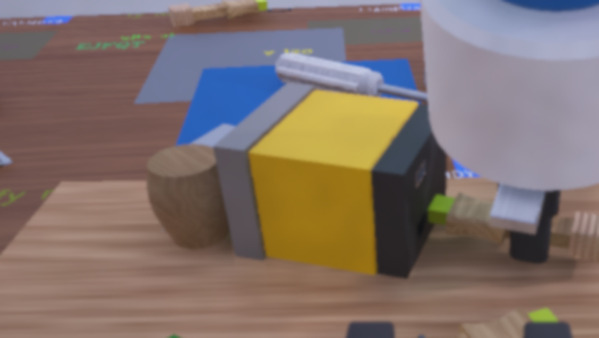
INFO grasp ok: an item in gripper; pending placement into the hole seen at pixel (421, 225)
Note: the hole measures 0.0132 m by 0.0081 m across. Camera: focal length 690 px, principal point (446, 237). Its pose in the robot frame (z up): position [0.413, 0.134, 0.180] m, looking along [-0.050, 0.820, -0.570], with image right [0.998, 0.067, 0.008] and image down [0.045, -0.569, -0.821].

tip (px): (432, 209)
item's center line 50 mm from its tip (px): (543, 228)
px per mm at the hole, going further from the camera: 0.6

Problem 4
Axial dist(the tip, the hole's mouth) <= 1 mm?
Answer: yes
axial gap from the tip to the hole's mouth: 0.8 mm
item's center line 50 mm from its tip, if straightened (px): (543, 226)
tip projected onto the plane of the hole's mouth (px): (430, 209)

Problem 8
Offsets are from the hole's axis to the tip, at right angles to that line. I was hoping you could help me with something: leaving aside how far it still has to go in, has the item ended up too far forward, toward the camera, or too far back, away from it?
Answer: back

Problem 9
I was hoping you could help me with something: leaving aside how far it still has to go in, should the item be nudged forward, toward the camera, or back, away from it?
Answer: forward

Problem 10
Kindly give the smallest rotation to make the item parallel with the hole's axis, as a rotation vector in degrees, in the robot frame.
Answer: [0, -1, 1]

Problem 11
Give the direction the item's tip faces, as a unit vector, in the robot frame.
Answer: [-0.98, 0.21, 0.02]

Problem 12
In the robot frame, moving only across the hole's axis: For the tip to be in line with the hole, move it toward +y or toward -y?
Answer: -y

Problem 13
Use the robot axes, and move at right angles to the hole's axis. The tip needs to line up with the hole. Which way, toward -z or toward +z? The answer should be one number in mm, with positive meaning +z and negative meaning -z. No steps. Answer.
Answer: -0.3
